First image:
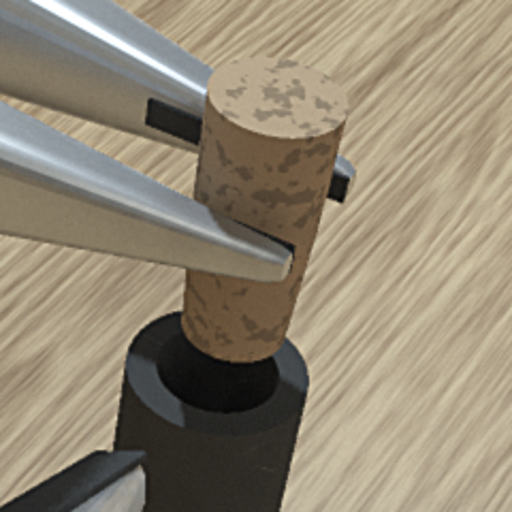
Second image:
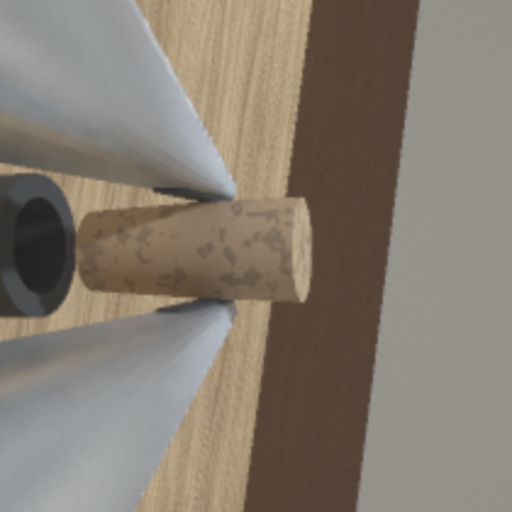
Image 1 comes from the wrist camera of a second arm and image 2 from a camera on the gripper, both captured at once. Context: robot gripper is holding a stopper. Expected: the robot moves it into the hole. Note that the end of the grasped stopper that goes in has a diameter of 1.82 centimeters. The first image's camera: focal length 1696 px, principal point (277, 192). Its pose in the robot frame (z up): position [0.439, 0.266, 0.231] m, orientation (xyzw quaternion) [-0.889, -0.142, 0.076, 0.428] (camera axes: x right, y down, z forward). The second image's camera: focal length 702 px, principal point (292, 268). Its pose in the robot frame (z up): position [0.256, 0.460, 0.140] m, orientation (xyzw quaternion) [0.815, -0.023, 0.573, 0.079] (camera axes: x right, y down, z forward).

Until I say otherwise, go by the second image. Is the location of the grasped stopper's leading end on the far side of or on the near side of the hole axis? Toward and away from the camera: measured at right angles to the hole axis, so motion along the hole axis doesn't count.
far side
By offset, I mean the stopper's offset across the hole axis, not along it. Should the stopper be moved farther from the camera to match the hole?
No
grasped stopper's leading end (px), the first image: (233, 325)
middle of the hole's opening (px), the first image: (218, 369)
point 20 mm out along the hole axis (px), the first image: (236, 269)
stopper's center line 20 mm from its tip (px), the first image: (254, 220)
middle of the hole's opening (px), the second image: (41, 246)
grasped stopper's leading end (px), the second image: (94, 251)
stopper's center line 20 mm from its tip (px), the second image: (192, 250)
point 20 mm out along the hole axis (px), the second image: (136, 245)
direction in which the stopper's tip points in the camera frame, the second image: [-0.98, 0.00, 0.19]
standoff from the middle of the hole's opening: 10.6 mm
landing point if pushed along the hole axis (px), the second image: (45, 251)
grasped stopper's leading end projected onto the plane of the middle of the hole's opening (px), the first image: (223, 377)
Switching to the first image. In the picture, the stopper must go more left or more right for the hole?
More left
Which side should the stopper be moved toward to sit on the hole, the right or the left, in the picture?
left
